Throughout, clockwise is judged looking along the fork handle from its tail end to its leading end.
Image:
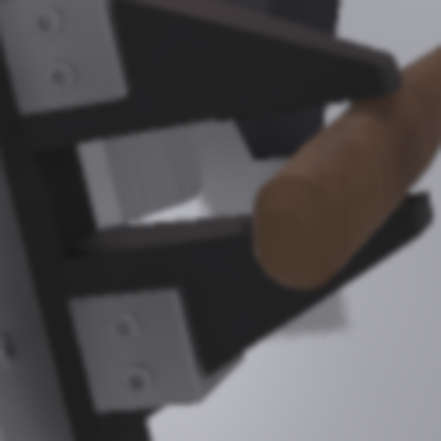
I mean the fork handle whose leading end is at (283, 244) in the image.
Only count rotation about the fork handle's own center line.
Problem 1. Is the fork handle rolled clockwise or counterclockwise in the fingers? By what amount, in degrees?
counterclockwise, 13.7 degrees

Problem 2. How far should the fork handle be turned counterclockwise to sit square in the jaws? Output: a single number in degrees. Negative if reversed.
-13.7
